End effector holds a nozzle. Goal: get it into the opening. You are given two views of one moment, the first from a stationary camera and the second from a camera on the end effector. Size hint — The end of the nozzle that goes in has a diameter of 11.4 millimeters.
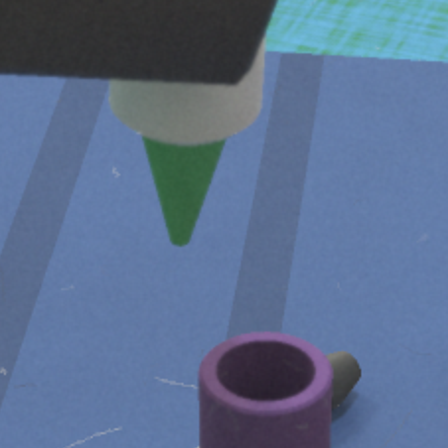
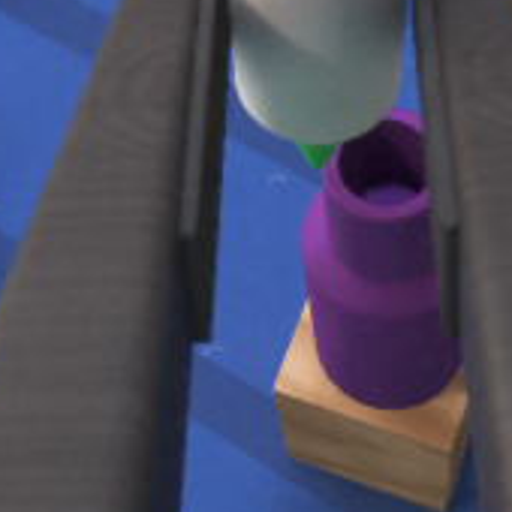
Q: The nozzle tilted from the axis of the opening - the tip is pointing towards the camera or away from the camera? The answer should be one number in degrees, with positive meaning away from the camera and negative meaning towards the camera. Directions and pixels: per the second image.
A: -1
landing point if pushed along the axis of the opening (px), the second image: [324, 219]
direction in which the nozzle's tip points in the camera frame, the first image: [-0.07, 0.84, 0.53]
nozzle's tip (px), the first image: [179, 240]
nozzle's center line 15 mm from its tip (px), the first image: [184, 132]

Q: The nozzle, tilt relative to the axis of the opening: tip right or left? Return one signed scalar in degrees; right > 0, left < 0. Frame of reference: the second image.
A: -3

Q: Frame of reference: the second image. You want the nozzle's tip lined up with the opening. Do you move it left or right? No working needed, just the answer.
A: right

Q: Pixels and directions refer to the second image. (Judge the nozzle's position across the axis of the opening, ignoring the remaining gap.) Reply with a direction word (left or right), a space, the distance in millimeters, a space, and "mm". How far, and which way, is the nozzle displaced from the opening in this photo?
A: left 8 mm
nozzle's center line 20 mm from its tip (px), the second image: [318, 67]
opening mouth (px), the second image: [385, 161]
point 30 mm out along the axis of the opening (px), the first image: [269, 156]

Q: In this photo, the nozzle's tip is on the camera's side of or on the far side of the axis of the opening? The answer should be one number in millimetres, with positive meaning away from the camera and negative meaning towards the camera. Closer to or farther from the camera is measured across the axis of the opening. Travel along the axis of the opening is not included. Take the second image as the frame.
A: -7

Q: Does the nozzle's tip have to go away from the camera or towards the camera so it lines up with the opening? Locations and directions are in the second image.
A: away
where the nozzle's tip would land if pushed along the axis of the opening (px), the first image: [181, 352]
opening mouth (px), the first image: [265, 370]
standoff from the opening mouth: 16 mm
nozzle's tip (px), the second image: [318, 159]
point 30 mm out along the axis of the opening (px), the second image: [382, 36]
